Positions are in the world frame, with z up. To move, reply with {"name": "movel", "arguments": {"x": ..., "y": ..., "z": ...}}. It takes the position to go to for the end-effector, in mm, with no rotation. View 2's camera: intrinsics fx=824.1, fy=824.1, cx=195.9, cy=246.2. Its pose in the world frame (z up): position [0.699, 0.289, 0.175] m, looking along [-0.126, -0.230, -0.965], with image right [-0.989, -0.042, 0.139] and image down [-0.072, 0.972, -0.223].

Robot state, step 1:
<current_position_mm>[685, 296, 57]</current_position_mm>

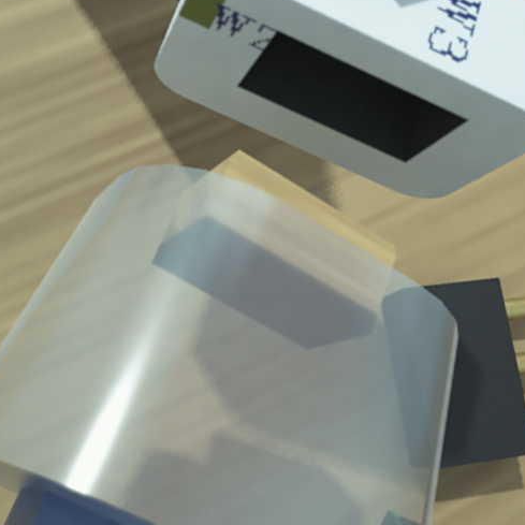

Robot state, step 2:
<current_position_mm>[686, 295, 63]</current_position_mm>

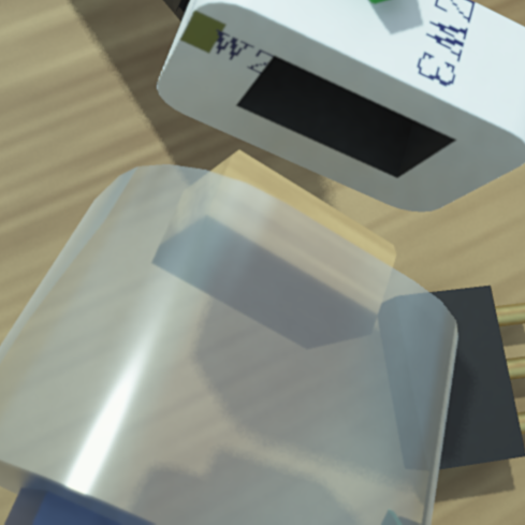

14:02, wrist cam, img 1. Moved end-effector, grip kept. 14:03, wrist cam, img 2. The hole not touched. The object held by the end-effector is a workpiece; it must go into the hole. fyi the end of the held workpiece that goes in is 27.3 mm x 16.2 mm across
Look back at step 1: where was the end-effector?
[685, 296, 57]
